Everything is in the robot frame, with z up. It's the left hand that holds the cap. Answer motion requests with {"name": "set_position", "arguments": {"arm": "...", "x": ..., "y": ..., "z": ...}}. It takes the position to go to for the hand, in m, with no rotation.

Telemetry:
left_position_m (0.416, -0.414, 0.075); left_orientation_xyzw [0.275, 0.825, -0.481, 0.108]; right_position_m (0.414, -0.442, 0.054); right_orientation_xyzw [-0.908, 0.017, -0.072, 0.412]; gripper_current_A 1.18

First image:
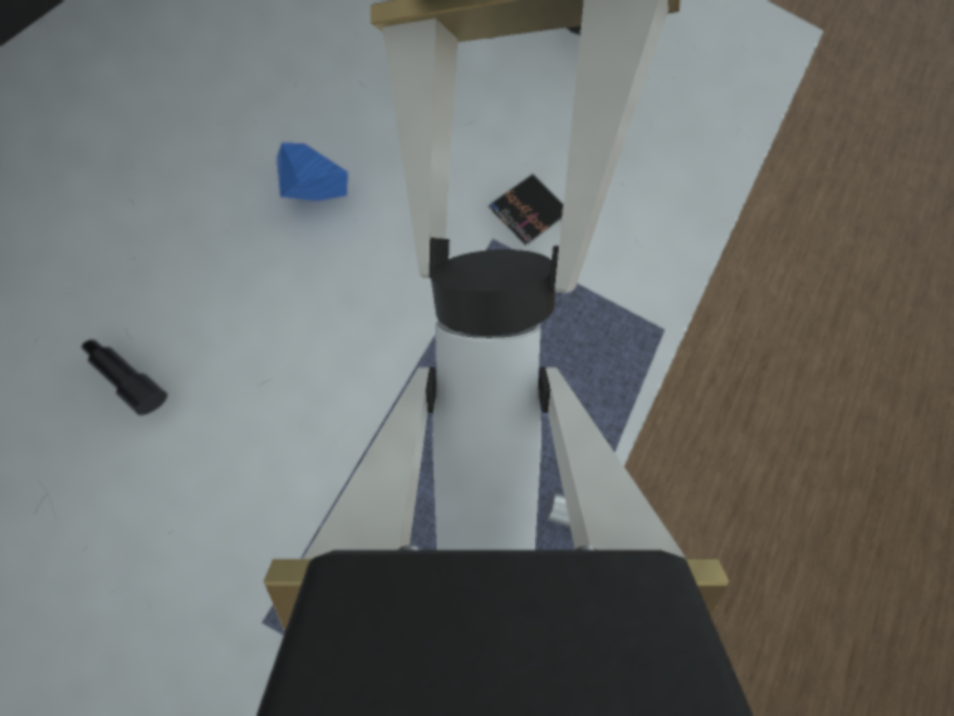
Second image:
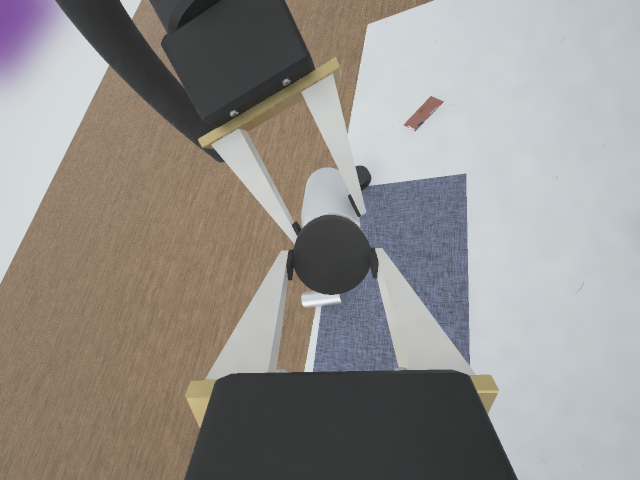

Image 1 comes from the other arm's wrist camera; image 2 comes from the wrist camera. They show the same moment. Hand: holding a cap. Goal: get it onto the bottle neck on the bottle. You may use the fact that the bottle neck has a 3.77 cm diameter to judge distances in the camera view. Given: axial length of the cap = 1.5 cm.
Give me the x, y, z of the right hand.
(0.414, -0.442, 0.054)

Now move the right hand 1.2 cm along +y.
{"name": "set_position", "arguments": {"arm": "right", "x": 0.414, "y": -0.430, "z": 0.054}}
